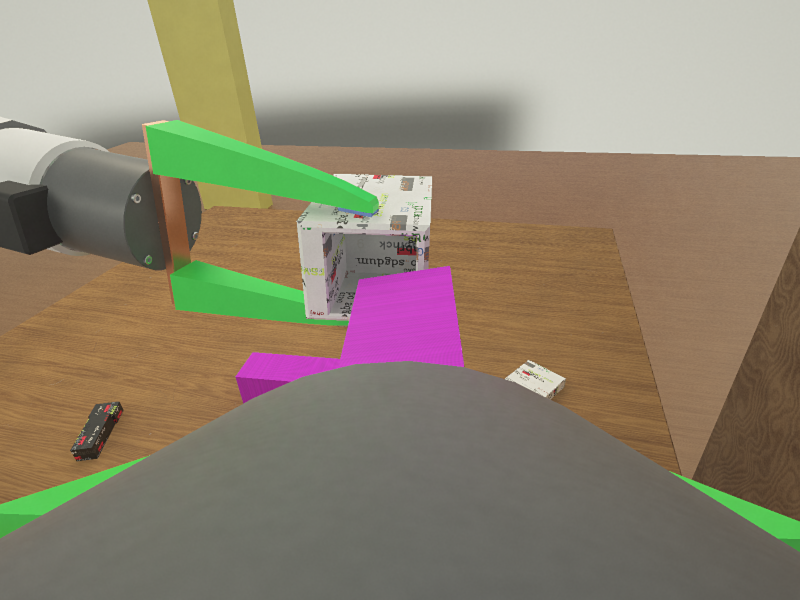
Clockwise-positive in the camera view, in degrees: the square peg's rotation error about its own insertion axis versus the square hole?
-11°
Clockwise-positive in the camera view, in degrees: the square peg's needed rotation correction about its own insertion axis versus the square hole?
11°
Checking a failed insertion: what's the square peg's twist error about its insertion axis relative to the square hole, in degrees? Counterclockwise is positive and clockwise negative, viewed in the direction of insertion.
11°
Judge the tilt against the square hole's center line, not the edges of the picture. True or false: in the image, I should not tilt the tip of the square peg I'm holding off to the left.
True
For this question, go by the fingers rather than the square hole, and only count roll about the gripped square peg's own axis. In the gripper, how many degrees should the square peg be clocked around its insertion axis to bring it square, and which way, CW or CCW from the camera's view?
11° CW
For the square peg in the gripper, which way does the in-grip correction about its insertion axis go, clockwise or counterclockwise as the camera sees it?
clockwise
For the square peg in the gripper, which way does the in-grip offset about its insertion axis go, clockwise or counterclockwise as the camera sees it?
counterclockwise
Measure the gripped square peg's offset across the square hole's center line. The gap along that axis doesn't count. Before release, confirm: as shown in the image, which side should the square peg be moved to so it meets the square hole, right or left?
Left
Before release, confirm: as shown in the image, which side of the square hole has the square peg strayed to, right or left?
Right
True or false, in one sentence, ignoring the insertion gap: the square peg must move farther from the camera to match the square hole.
False, it must not move farther from the camera.
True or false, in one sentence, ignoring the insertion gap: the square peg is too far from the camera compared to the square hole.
True, it is too far from the camera.
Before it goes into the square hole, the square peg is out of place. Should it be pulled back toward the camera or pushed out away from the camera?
Pulled back
